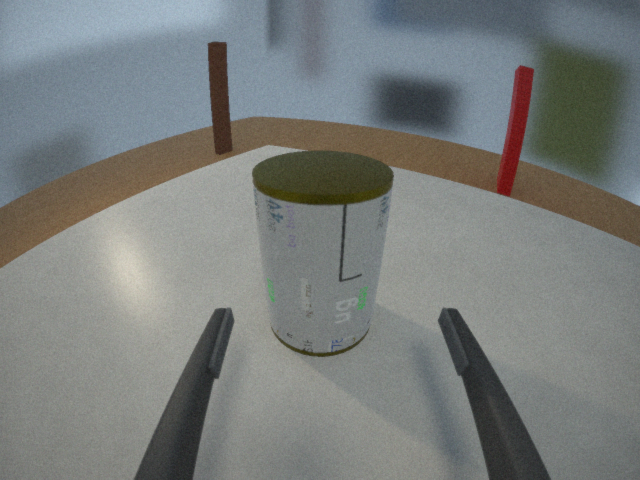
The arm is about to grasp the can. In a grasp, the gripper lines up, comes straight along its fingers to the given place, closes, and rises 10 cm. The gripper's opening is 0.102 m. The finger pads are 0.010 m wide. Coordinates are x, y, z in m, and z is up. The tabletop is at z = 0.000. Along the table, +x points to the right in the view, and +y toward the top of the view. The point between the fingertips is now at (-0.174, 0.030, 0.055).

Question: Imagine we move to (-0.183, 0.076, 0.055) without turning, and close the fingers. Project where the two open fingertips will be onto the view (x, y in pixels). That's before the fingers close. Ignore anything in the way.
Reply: (236, 259) and (402, 261)

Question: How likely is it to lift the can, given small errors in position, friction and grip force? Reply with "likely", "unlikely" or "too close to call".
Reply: likely
